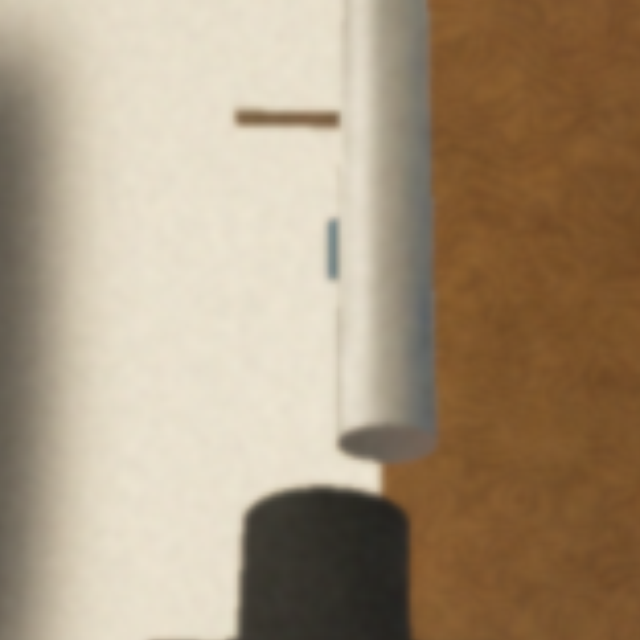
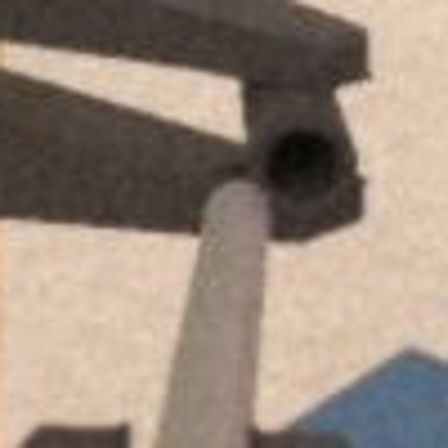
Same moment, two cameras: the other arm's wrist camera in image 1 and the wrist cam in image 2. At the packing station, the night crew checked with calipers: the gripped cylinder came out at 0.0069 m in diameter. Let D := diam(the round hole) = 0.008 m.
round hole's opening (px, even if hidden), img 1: [325, 517]
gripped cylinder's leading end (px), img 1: [386, 444]
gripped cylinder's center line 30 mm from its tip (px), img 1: [384, 89]
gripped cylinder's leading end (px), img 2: [238, 212]
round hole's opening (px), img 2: [303, 169]
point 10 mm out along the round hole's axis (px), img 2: [309, 197]
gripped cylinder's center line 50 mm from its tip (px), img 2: [205, 429]
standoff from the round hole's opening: 2.5 mm
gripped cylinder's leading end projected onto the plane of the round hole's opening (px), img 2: [238, 205]
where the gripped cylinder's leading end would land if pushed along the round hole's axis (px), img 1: [386, 477]
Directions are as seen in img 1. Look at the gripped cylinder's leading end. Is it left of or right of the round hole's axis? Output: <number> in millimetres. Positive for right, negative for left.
4.2
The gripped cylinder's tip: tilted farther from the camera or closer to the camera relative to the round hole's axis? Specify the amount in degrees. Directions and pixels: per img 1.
farther, 4°
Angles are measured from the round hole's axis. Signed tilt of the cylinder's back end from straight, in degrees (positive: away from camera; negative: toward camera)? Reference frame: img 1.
-4°
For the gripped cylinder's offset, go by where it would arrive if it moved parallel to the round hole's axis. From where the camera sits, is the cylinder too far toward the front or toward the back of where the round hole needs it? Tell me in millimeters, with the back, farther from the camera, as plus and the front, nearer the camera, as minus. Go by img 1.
-6.9 mm
